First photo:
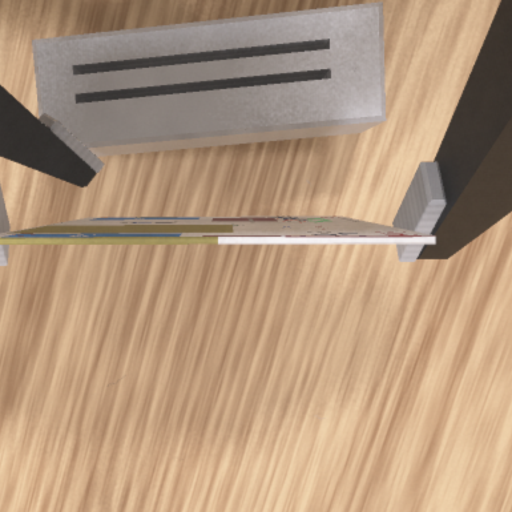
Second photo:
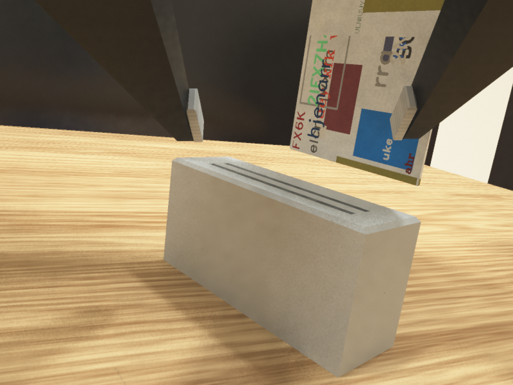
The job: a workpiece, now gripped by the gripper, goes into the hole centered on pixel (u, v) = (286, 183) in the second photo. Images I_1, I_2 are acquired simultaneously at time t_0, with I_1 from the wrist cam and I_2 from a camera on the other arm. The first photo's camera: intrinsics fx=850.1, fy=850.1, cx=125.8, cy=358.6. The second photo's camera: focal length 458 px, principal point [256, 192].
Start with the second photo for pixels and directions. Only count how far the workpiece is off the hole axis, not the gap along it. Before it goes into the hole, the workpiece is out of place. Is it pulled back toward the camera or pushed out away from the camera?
Pushed out

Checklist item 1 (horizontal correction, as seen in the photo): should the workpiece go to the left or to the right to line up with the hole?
Left

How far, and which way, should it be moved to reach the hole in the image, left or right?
16.8 mm left

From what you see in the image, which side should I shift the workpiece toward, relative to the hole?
The left
